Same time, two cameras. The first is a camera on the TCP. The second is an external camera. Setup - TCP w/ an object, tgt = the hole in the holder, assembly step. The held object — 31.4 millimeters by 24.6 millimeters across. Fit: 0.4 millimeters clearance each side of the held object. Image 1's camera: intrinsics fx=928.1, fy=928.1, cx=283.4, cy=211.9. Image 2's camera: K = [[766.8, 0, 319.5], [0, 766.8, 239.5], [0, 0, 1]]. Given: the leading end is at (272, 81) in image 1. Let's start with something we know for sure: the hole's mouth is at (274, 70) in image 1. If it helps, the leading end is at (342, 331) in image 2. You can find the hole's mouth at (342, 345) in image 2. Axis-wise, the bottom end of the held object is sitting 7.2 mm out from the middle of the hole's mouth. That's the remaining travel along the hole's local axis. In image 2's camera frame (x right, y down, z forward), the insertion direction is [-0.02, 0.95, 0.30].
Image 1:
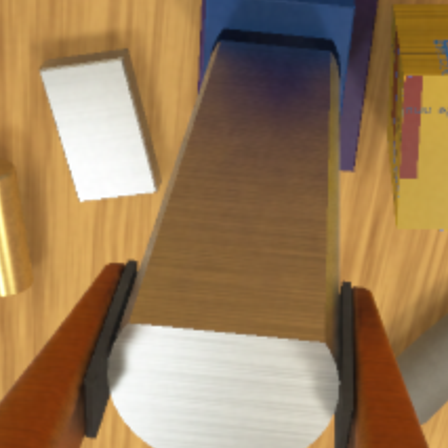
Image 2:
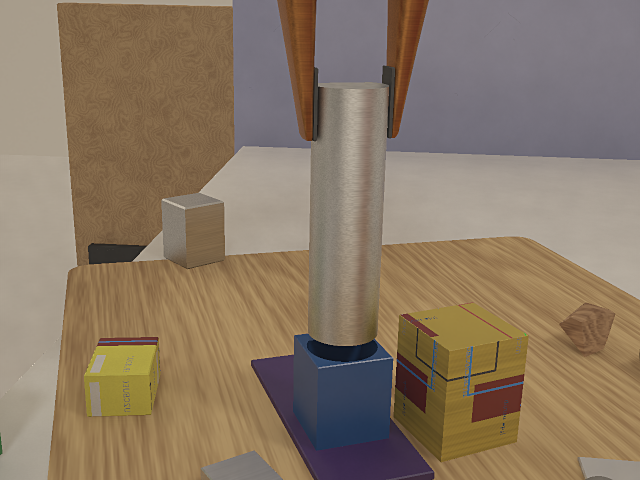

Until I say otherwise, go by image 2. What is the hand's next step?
It's lined up and straight, so slide it straight in.
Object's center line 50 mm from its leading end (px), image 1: (256, 180)
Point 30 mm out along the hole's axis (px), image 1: (266, 121)
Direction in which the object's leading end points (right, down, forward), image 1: [0.05, -0.50, 0.87]
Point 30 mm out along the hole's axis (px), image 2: (344, 283)
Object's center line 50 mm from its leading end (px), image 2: (346, 224)
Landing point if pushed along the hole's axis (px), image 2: (342, 345)
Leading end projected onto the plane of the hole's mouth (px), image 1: (274, 70)
